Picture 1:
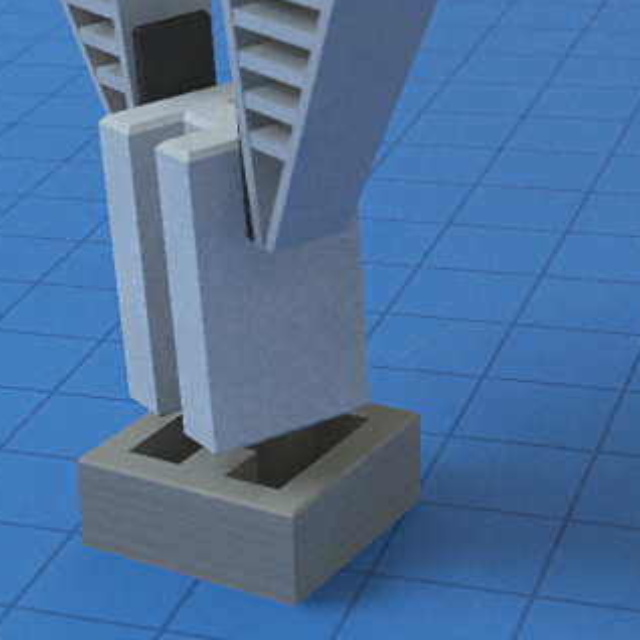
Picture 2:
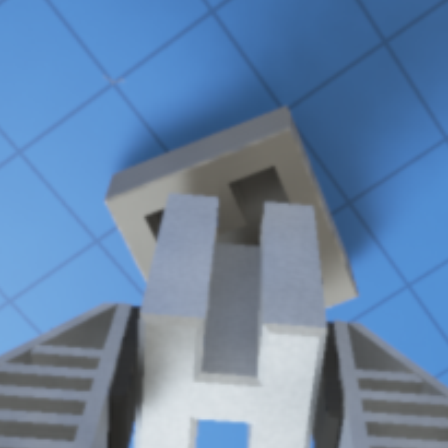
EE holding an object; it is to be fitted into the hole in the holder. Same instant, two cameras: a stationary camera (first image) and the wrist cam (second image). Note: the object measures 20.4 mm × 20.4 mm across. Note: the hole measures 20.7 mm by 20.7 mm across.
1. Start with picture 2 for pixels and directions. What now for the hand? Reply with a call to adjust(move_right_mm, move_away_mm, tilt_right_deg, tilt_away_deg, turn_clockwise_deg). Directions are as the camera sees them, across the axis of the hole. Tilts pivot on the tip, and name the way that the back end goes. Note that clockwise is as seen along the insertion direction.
adjust(0.0, 0.0, 2, -2, -27)
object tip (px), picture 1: (247, 405)
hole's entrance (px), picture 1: (249, 435)
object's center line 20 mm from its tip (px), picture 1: (233, 246)
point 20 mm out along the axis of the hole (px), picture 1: (243, 277)
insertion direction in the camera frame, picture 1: [0.10, 0.89, 0.44]
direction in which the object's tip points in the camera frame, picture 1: [0.14, 0.89, 0.43]
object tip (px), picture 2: (236, 261)
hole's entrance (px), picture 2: (235, 250)
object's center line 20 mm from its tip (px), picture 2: (231, 331)
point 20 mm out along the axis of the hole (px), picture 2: (236, 312)
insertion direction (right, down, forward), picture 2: [-0.06, -0.43, 0.90]
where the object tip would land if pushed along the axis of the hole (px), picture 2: (235, 251)
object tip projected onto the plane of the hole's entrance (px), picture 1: (249, 435)
